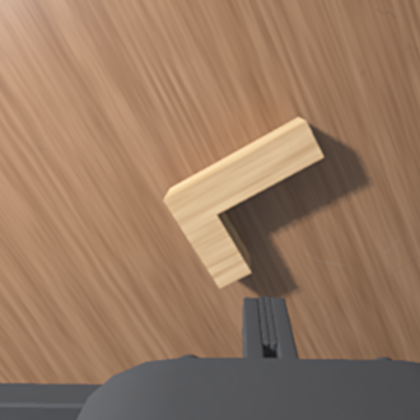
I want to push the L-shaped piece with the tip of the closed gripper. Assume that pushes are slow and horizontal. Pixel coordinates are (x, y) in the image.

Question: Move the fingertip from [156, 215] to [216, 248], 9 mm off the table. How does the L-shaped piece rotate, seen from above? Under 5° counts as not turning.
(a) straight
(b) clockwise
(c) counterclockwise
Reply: c
